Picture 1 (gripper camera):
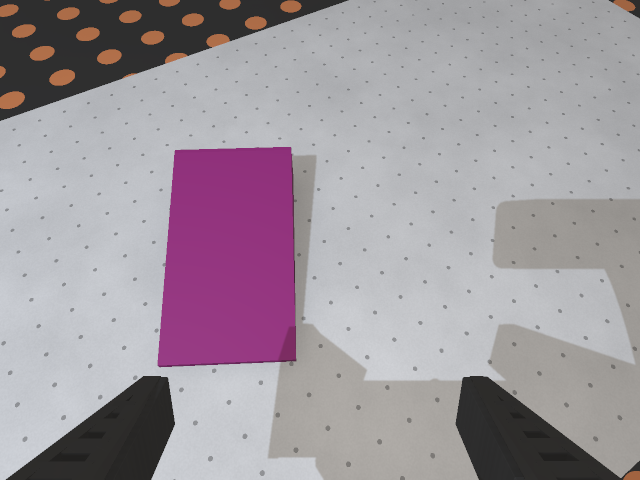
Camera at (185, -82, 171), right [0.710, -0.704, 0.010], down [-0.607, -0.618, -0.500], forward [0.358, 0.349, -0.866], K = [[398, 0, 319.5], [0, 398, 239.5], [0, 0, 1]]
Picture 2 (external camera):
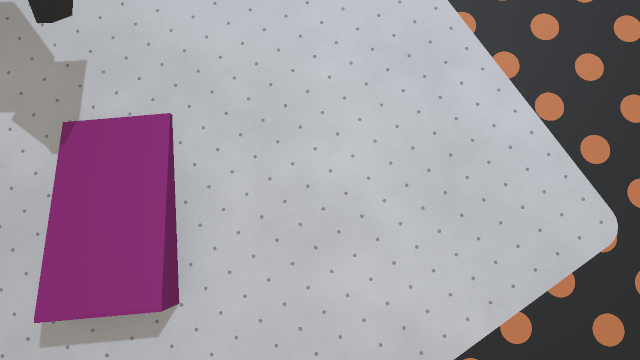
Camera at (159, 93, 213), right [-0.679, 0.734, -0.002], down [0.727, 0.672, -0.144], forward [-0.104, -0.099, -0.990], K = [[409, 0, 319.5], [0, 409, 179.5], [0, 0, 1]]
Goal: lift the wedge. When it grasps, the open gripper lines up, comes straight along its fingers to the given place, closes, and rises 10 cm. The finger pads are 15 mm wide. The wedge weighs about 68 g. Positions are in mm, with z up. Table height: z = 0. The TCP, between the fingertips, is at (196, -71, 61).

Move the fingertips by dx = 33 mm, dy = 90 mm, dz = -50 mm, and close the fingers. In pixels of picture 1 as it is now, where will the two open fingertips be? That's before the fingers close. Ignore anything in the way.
(154, 220) and (310, 220)

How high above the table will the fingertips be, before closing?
11 mm

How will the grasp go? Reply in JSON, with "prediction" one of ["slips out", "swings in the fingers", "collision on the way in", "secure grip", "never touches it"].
{"prediction": "secure grip"}

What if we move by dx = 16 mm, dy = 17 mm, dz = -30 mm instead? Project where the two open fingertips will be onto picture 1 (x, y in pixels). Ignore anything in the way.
(209, 342) and (419, 342)

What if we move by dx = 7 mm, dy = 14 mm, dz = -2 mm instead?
(164, 344) and (428, 344)

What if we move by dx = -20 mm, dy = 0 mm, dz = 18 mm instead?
(59, 463) and (426, 463)
